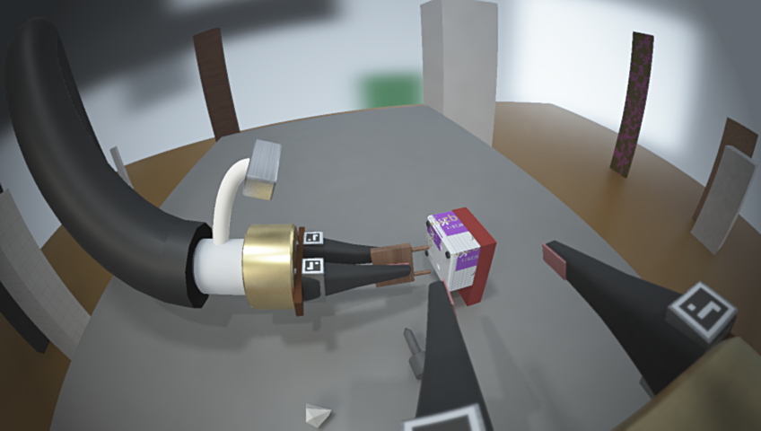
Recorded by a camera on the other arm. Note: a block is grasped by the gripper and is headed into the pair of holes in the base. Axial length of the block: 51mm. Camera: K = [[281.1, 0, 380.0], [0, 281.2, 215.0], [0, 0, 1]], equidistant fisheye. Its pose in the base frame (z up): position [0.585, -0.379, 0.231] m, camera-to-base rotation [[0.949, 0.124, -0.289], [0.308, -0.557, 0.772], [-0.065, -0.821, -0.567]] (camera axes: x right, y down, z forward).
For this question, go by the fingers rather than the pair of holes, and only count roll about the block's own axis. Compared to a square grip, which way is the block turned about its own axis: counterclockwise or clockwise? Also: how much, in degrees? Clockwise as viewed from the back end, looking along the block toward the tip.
counterclockwise, 15°

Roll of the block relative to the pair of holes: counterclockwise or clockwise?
counterclockwise

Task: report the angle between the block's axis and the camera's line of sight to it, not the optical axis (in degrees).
80°

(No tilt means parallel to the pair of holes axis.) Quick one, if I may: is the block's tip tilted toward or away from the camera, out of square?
Toward

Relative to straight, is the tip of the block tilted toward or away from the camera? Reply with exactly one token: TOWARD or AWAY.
TOWARD

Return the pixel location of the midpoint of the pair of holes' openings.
[439, 256]

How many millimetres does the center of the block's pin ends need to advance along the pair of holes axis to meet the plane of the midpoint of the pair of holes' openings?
9 mm

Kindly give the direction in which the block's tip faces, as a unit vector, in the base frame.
[0.91, 0.41, 0.04]

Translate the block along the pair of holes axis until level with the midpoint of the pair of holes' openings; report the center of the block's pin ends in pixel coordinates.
[438, 257]

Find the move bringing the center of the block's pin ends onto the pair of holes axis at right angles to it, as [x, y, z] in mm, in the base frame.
[0.7, -1.2, 2.4]

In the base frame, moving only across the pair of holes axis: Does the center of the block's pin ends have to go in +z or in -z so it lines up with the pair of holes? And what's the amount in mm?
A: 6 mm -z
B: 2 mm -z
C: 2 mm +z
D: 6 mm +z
C

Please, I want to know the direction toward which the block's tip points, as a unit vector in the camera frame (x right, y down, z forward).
[0.99, -0.14, 0.03]

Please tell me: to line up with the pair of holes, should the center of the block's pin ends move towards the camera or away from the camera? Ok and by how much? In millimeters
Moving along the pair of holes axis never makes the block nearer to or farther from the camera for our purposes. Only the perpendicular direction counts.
Unclear from this view: somewhere between 9 mm towards and 3 mm away. I'd look again from closer, or from another side.

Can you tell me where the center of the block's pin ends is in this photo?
[429, 259]
